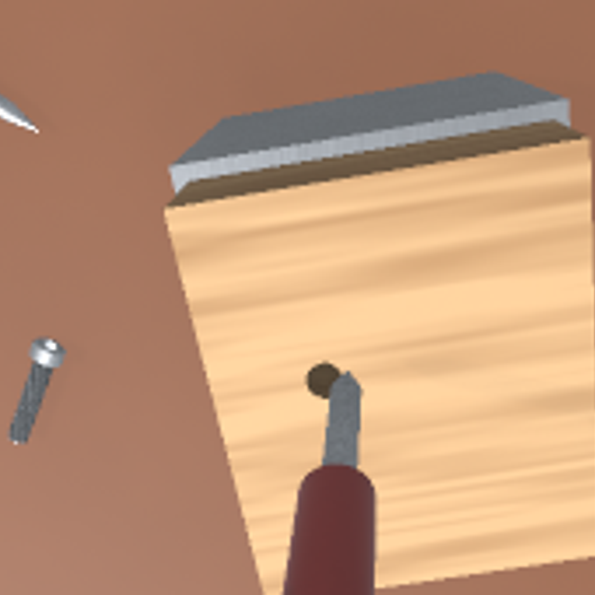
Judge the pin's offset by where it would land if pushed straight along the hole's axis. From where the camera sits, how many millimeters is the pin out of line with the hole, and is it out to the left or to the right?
3.8 mm, to the right
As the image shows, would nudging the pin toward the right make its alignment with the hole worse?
Yes
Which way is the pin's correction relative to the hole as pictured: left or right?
Left
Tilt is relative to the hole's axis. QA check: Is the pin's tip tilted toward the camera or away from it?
The tip is tilted 3.8° toward the camera.
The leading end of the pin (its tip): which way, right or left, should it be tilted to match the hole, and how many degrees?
Left, 2.4°
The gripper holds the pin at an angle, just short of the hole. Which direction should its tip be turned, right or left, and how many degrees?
Left, 2.4 degrees
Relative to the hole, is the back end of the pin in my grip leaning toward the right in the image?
No
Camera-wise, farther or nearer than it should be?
Nearer
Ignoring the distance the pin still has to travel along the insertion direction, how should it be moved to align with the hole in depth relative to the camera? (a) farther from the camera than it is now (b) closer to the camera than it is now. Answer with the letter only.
a
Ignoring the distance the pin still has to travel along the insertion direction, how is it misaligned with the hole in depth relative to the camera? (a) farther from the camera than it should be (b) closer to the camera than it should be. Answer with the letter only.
b
